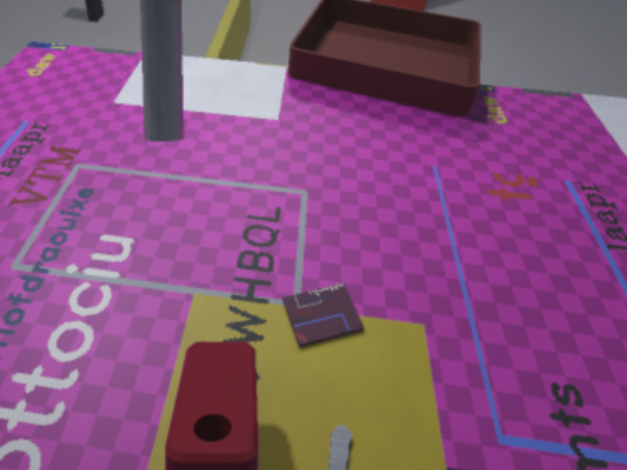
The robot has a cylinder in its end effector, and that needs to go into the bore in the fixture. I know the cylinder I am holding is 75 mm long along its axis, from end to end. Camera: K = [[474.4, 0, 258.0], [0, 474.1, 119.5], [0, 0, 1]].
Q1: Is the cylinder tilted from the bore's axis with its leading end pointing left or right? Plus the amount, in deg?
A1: 2 deg right
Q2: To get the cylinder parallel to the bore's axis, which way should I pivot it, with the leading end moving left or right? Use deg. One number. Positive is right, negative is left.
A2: -2
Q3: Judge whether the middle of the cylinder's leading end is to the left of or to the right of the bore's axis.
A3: left
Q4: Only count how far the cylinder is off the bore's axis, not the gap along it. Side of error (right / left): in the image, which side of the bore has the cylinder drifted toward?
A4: Left
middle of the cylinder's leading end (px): (164, 138)
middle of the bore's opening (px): (212, 427)
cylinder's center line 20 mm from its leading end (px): (162, 64)
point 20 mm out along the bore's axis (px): (213, 361)
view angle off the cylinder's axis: 83 deg
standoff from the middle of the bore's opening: 83.7 mm
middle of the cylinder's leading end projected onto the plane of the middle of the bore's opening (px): (162, 429)
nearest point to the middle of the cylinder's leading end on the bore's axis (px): (217, 139)
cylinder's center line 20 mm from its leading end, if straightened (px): (164, 64)
